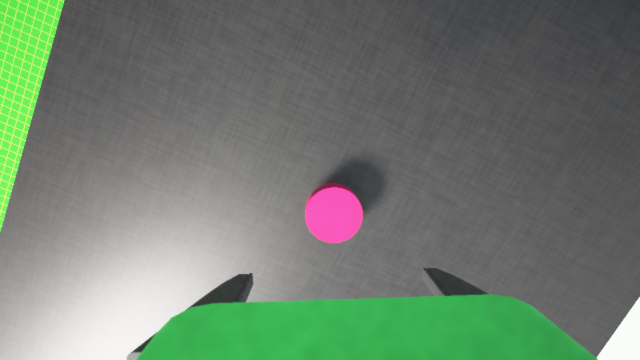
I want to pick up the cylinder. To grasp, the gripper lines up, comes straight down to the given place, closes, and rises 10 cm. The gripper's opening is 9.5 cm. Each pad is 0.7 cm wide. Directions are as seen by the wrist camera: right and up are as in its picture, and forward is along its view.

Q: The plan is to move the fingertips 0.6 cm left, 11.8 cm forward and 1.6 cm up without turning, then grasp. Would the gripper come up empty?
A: No.

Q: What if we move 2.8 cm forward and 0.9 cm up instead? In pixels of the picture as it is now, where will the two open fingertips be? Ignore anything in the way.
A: (263, 249) and (406, 244)

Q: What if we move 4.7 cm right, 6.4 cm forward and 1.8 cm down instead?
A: (331, 272) and (450, 268)

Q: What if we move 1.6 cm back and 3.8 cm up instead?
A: (245, 213) and (433, 208)

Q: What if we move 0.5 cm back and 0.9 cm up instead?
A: (250, 265) and (425, 259)

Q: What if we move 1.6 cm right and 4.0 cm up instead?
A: (281, 207) and (449, 202)

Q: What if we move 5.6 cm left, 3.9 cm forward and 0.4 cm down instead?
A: (186, 263) and (321, 259)

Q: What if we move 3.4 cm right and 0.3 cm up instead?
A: (314, 272) and (482, 267)
